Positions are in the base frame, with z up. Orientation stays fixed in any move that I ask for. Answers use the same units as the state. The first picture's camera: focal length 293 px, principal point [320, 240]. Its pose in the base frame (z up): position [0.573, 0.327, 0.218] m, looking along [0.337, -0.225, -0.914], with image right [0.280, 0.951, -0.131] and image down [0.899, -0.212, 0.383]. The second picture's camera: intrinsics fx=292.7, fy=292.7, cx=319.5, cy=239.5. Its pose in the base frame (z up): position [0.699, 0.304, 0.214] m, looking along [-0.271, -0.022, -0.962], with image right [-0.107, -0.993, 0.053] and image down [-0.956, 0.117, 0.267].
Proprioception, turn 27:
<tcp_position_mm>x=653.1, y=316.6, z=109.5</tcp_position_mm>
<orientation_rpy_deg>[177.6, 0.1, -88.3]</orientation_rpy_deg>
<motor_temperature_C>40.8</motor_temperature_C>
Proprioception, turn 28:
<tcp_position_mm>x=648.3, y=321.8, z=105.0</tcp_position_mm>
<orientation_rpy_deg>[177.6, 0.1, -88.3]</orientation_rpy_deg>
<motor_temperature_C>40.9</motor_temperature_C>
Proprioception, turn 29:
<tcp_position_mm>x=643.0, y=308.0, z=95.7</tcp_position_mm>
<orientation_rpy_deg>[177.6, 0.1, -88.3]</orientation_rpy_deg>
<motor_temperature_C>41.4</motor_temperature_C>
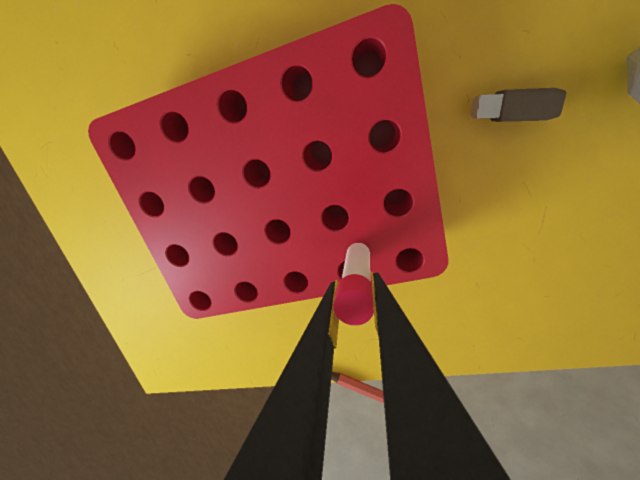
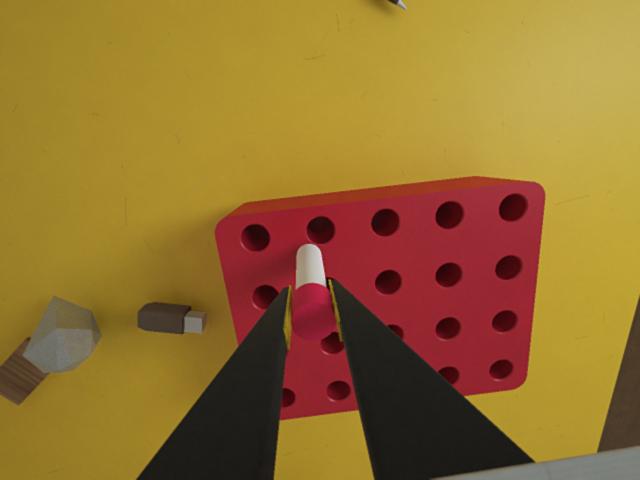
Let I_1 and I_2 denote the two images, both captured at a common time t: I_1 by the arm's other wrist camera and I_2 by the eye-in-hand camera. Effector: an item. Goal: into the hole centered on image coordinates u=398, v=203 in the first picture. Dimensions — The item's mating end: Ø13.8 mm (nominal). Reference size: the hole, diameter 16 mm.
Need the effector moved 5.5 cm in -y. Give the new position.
x=643.0, y=253.0, z=95.7
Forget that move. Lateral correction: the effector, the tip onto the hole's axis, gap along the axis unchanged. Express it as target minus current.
x=-24.3, y=28.8, z=0.0
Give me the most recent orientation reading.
[177.6, 0.1, -88.3]
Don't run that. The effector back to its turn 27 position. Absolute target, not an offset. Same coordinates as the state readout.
x=653.1, y=316.6, z=109.5
